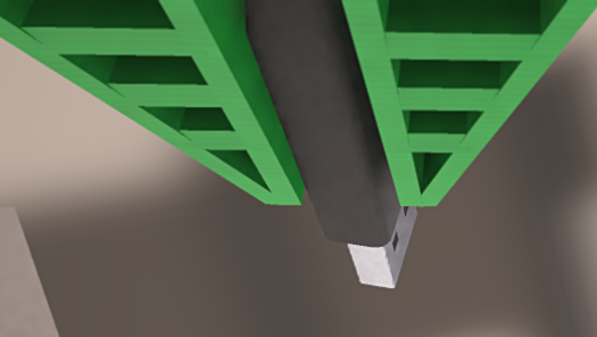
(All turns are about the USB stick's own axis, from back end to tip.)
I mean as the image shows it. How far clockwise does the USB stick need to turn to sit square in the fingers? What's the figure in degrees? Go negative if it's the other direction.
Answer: -10
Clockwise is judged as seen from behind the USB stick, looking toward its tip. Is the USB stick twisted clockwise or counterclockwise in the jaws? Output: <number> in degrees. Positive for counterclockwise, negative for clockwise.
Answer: -10
